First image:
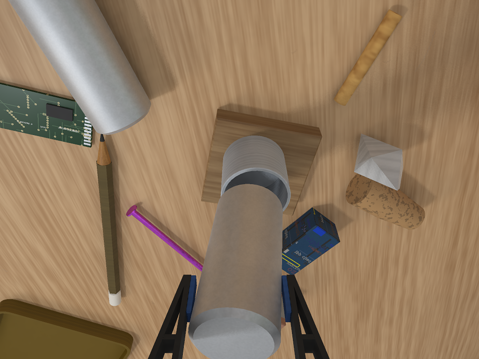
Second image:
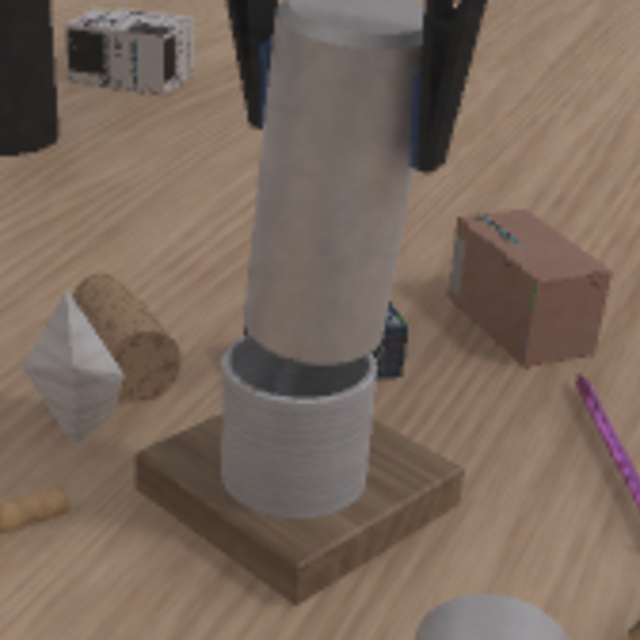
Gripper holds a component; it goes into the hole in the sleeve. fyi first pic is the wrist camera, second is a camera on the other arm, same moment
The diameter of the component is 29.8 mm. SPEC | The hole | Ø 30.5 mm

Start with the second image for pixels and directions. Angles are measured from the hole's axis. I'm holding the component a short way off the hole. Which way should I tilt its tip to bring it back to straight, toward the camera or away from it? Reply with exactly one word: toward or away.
toward
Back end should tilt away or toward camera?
away
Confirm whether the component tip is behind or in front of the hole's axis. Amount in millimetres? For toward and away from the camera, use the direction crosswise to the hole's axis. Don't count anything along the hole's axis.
In front, 1.6 mm
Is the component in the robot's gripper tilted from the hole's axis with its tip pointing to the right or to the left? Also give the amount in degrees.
Left, 4°
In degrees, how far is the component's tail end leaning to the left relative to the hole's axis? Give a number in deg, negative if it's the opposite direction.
-4
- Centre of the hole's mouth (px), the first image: (255, 197)
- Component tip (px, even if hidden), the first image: (250, 208)
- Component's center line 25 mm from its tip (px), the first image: (245, 246)
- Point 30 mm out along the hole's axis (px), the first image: (258, 241)
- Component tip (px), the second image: (311, 331)
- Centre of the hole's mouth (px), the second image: (299, 360)
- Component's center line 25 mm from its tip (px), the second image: (327, 226)
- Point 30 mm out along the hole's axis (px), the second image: (306, 233)
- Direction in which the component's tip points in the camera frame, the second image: [-0.09, 0.80, 0.59]
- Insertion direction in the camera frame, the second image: [-0.02, 0.84, 0.54]
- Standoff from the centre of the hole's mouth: 8.3 mm
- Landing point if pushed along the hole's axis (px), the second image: (310, 365)
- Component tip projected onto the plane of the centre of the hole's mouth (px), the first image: (249, 196)
